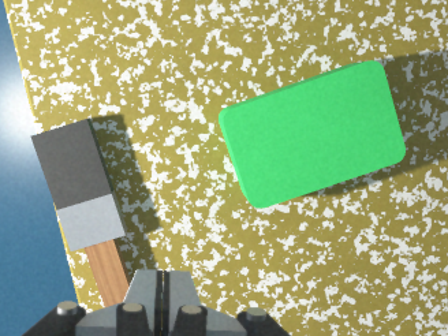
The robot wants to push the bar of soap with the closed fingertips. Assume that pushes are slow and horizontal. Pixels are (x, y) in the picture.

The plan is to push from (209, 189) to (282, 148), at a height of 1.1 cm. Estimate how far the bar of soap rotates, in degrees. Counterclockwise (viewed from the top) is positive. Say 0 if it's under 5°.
0

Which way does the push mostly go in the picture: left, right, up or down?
right
